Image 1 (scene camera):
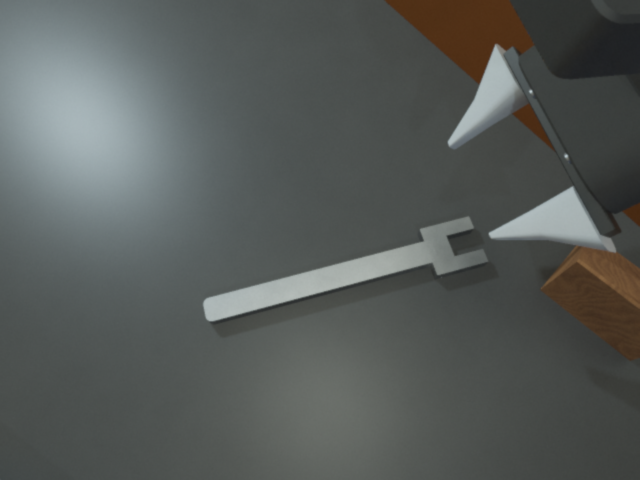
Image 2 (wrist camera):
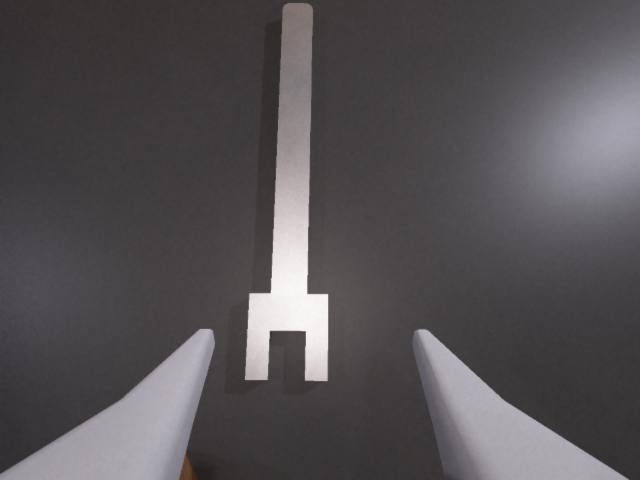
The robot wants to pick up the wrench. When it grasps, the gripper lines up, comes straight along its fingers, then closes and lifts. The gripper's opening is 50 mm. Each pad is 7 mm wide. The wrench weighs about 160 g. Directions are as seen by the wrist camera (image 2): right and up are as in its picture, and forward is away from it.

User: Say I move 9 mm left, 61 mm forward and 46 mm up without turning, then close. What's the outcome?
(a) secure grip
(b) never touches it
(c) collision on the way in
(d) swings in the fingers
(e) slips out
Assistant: a

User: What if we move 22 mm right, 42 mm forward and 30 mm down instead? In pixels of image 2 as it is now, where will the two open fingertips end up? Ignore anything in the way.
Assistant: [307, 392] and [448, 392]
